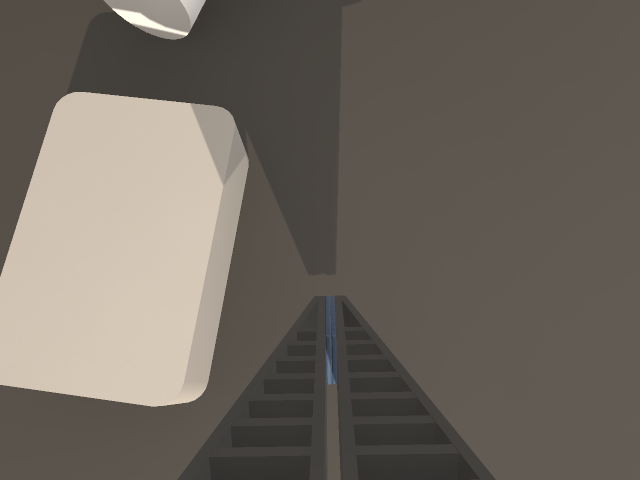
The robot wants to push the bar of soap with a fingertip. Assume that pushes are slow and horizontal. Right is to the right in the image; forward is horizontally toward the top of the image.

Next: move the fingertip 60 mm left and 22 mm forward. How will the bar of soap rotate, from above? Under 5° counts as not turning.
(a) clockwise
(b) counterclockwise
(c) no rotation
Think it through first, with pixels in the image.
The push goes from (330, 317) to (136, 244).
In the image, it goes mostly left.
The center of mass is at (131, 246).
The push's line passes through the center of mass.
Pushing left, through the center of mass, slides it with almost no turn.
Answer: c
